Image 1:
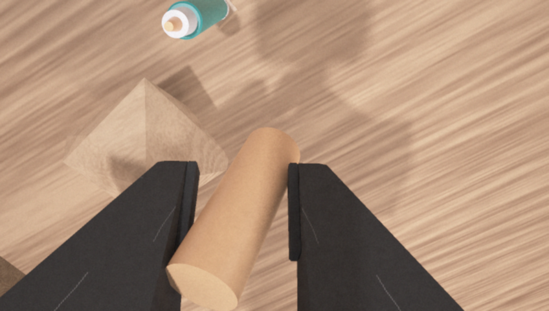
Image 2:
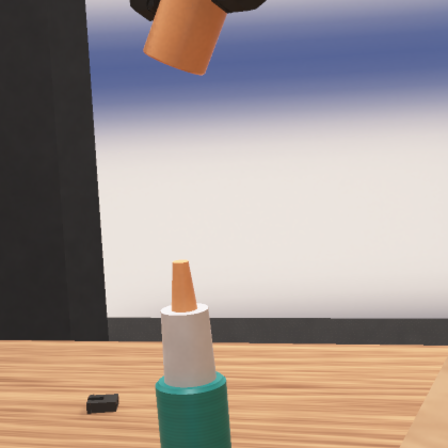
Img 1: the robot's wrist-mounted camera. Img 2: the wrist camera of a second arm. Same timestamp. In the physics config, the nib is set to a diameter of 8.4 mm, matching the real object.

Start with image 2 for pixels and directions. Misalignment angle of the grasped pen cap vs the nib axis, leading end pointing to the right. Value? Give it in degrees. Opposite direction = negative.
-25
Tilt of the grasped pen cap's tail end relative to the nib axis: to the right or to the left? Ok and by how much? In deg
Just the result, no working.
right, 25°
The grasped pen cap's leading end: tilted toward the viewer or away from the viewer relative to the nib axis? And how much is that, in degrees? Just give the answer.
away, 7°
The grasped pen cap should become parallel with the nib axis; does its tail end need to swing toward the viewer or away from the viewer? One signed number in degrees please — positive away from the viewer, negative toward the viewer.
7
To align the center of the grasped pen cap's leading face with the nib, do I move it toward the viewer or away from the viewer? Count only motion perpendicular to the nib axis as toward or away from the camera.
toward
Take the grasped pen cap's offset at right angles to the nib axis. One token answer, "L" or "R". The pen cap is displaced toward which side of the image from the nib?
R
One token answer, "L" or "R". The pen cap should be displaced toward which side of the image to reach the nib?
L
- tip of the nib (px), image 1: [168, 26]
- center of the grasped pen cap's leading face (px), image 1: [273, 149]
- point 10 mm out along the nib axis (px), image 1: [158, 30]
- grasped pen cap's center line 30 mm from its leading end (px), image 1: [212, 266]
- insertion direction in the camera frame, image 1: [-0.02, -0.42, 0.91]
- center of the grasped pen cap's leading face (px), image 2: [173, 63]
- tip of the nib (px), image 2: [180, 261]
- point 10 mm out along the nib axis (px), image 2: [175, 198]
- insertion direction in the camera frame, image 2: [0.07, 0.98, 0.21]
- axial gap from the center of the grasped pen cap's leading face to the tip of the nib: 29.8 mm
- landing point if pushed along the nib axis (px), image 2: [186, 222]
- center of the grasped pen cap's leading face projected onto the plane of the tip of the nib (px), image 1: [272, 108]
